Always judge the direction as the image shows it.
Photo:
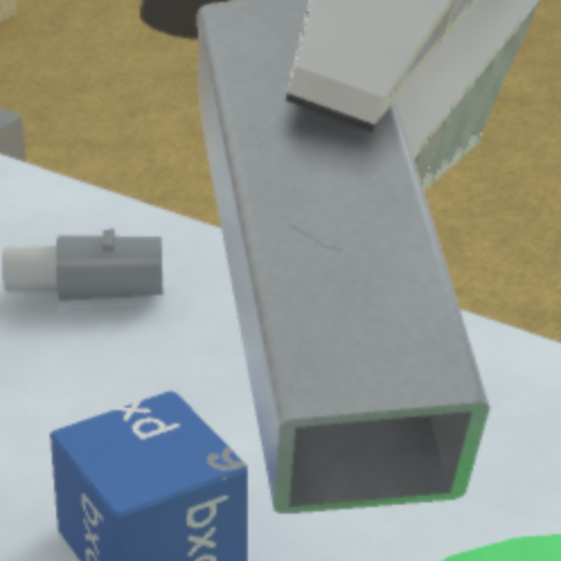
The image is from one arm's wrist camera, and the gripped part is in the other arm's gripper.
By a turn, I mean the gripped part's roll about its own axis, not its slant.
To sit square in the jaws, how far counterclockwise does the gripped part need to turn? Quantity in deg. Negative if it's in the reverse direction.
-10
